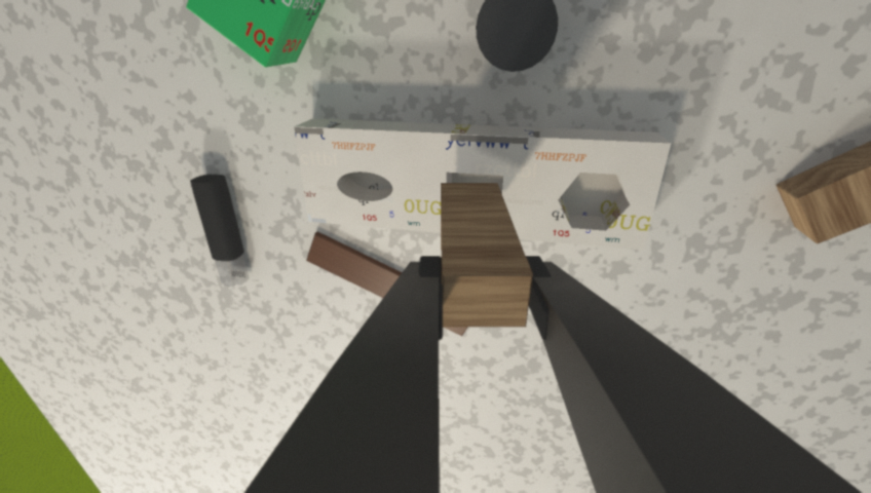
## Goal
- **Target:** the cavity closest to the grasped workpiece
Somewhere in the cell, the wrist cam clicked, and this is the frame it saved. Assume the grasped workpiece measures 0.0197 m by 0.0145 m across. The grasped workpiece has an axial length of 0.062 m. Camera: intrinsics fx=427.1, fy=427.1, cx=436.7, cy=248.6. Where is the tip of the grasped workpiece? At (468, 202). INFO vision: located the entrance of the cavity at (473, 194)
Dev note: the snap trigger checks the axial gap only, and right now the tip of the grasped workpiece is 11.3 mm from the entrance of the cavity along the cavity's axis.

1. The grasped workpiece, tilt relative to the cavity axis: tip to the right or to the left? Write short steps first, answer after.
Tip at (468, 202)
50 mm back along its center line: (481, 275)
If it were straight, that would be at (442, 274)
The difference has a component of 36.8 px to the right
At about 3.99 px/mm, that's 36.8 / 3.99 = 9.2 mm
Its back end leans asin(9.2 / 50) = 11° that way, so its tip points to the left
So: Left

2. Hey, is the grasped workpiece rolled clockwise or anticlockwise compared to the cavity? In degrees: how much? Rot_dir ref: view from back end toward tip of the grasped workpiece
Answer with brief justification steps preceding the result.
Across its tip, its midline runs from (440, 202) to (496, 202)
Matched to the cavity, that would run from (440, 202) to (496, 202)
So it's rolled about 0°
So: 0°

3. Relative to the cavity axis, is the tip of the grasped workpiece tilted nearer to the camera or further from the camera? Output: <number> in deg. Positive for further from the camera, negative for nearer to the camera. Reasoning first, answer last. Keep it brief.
Tip at (468, 202)
50 mm back along its center line: (481, 275)
If it were straight, that would be at (442, 274)
The difference has a component of 9.6 px nearer to the camera
At about 3.38 px/mm, that's 9.6 / 3.38 = 2.8 mm
Its back end leans asin(2.8 / 50) = 3° that way, so its tip points further from the camera
So: 3
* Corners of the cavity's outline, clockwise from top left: (446, 172), (503, 175), (500, 215), (446, 211)
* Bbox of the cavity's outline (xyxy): [446, 172, 503, 215]
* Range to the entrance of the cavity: 16.3 cm
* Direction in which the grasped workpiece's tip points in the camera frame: [0.00, -0.46, 0.89]
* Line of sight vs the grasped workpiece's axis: 22°
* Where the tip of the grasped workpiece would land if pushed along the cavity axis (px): (472, 191)
